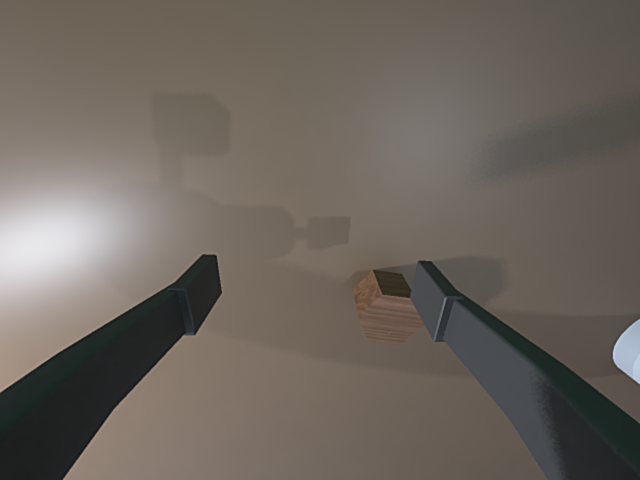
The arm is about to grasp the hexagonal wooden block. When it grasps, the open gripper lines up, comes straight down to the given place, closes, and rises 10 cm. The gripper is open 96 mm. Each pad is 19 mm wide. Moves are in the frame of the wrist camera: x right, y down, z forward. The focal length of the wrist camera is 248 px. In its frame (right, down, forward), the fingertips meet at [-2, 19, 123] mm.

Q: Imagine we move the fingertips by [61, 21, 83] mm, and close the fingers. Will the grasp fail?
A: No.

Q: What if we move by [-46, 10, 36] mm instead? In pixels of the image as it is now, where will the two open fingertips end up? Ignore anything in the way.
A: [170, 282] and [320, 287]

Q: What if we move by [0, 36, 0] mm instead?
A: [219, 347] and [413, 352]
